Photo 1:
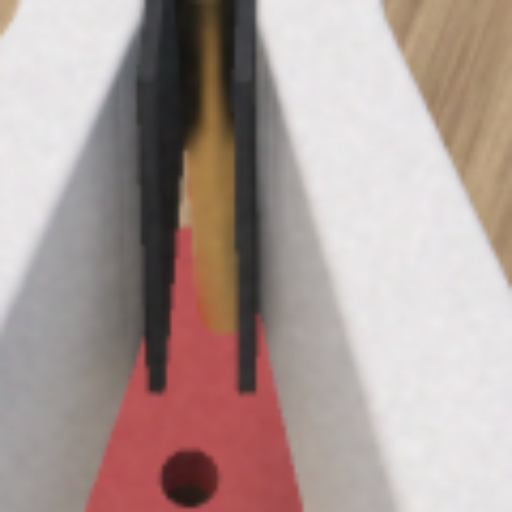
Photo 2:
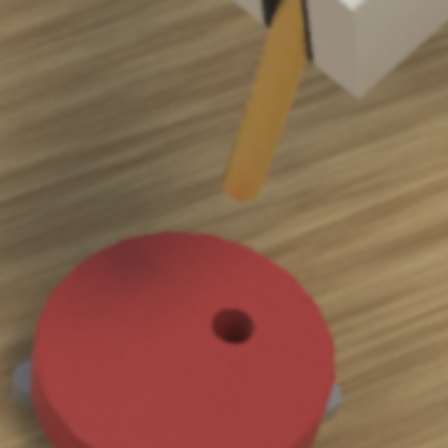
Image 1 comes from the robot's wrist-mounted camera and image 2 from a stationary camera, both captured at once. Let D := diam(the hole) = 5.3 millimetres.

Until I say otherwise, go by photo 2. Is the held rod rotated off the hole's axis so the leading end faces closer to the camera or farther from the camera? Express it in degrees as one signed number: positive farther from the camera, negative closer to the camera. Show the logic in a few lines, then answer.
If it were straight, the held rod would be seen about 39° from end-on
It's seen about 37° from end-on
Its back end leans 39 - 37 = 2° closer to the camera, so its leading end points farther from the camera
Final answer: +2

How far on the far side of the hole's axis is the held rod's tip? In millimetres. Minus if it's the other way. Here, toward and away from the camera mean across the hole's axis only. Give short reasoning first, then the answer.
Photo 2: leading end at (241, 184), hole at (232, 325)
Photo 1: leading end at (225, 307), hole at (189, 478)
Let g be the gap along the axis, d the offset away from photo 2's camera, and s the offset to the right in photo 2
s ≈ -2.9 mm
In photo 2 it looks 15.6 mm out along the axis: 0.59 g + 0.81 d + 0.01 s = 15.6
In photo 1 it looks 13.0 mm out along the axis: 0.39 g - 0.79 d - 0.47 s = 13.0
Solving: g = 27.8 mm, d = -1.0 mm
Final answer: -1.0

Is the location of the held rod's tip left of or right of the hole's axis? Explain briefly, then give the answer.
Leading end at (241, 184), hole at (232, 325)
Gap along the axis ≈ 27.8 mm
Pushed straight in, it lands at (208, 326)
Its miss has a component of 24.1 px left
Scale that way ≈ 8.33 px/mm
Offset = 24.1 / 8.33 = 2.9 mm
Final answer: Left

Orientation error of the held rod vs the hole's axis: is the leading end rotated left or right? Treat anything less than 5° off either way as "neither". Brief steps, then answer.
Leading end at (241, 184)
30 mm back along its center line: (298, 14)
If it were straight, that would be at (283, 4)
The difference has a component of 16.5 px right
At about 9.84 px/mm, that's 16.5 / 9.84 = 1.7 mm
Its back end leans asin(1.7 / 30) = 3° that way, so its leading end points left
Final answer: neither
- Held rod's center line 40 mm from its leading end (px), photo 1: (210, 29)
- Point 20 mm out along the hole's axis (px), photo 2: (257, 226)
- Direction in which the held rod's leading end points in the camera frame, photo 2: [-0.10, 0.56, 0.82]
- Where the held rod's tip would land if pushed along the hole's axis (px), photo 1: (213, 454)
